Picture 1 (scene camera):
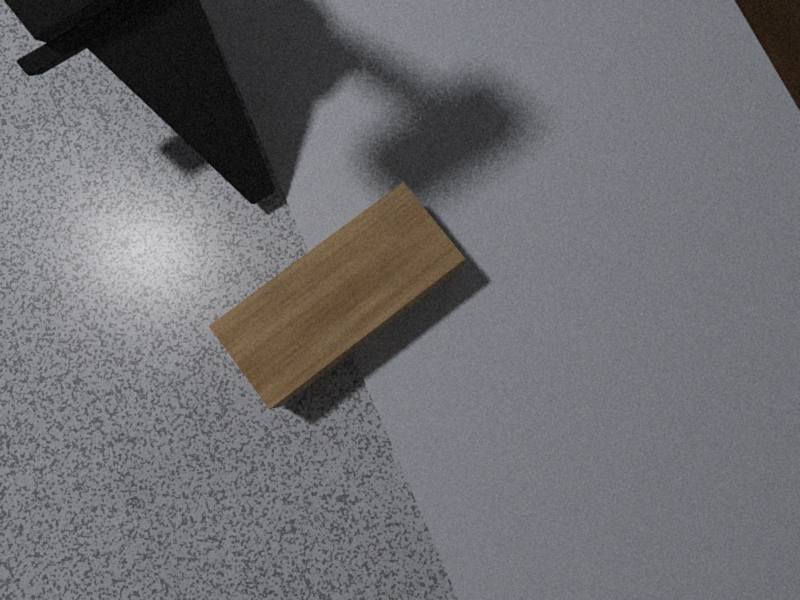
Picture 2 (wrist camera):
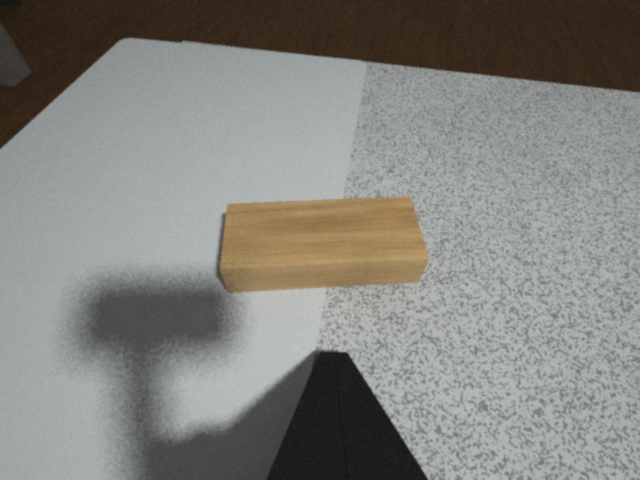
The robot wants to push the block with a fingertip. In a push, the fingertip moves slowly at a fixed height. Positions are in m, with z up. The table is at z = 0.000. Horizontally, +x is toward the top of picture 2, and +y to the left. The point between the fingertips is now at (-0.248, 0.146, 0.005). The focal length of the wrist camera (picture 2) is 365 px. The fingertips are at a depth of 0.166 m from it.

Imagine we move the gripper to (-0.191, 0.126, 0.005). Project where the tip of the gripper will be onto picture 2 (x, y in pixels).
(367, 254)

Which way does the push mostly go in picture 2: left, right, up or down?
up

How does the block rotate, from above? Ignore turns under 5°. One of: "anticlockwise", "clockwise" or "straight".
anticlockwise
